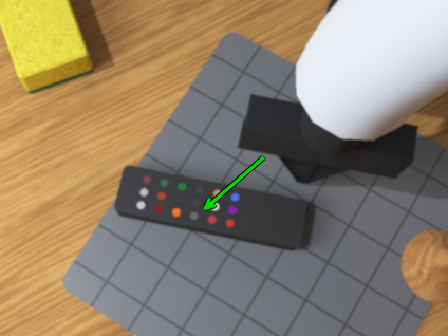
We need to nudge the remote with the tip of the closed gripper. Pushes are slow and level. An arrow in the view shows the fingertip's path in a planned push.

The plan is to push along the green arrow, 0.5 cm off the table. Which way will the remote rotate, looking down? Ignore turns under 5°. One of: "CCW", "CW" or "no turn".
no turn
